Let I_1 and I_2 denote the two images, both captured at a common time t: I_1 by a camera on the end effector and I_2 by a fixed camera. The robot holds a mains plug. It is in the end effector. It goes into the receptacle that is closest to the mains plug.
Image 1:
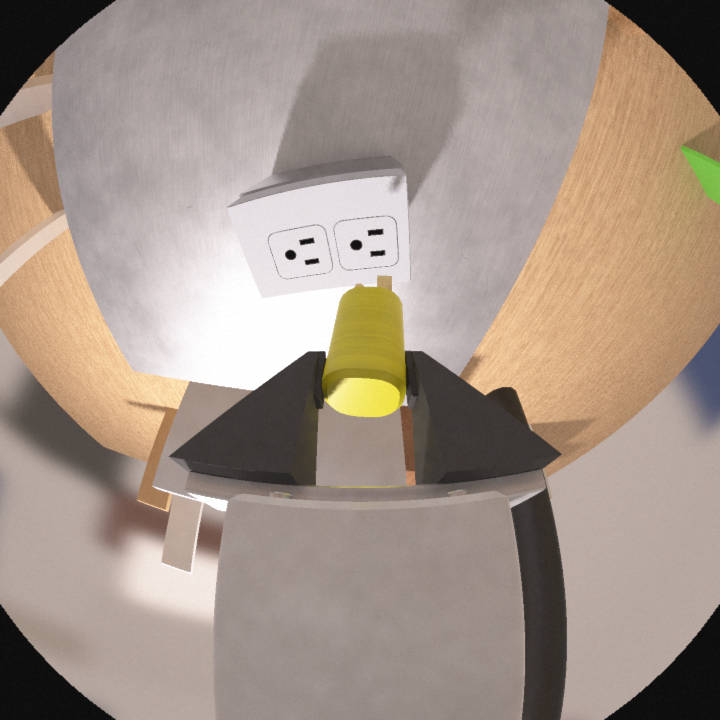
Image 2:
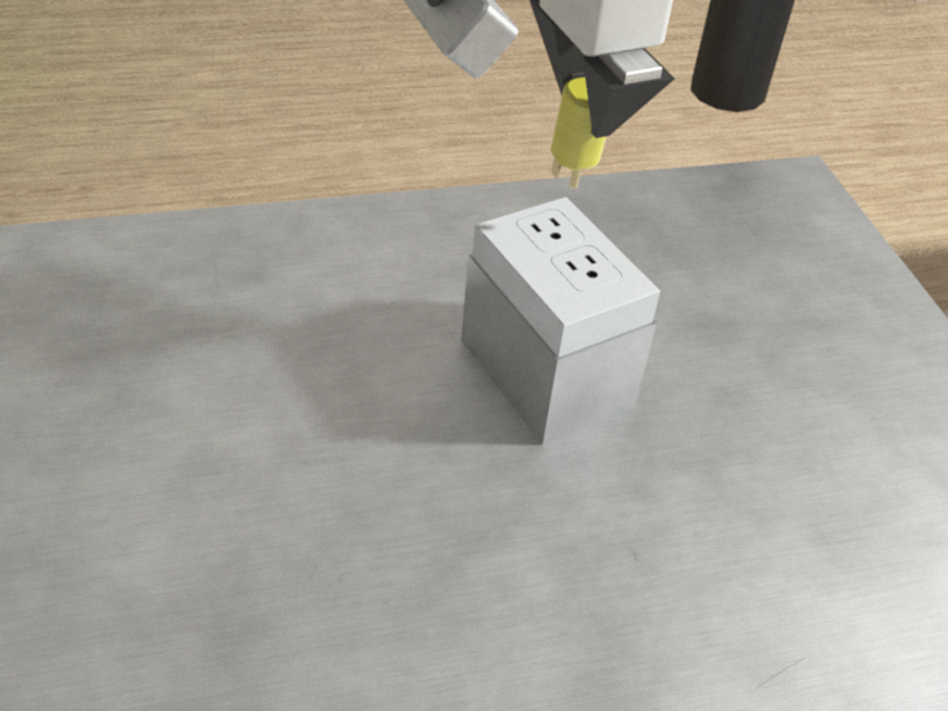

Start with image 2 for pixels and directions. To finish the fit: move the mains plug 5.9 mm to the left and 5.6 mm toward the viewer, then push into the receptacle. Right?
Not yet. Swing the mains plug's rear end 4° to the left and 3° away from the viewer, pivoting on its leading end. Turn it 7° anticlockwise, as seen from its rear end. Then make that move, and push it straight in.
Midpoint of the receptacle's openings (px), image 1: [367, 243]
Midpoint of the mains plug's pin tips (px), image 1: [372, 287]
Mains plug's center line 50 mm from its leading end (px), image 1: [365, 375]
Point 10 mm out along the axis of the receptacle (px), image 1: [367, 251]
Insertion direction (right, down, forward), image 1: [0.00, -0.74, 0.67]
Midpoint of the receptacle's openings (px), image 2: [550, 230]
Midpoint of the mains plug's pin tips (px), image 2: [568, 179]
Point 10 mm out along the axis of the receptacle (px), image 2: [552, 216]
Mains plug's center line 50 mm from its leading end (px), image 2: [587, 104]
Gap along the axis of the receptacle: 32.3 mm
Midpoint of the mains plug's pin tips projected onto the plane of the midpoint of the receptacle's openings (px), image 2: [561, 225]
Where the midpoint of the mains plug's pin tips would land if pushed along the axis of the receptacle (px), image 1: [370, 256]

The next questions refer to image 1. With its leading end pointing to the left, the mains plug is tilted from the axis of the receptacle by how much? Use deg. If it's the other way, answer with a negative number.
-5

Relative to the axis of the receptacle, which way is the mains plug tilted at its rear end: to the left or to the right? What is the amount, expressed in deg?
Left, 5°
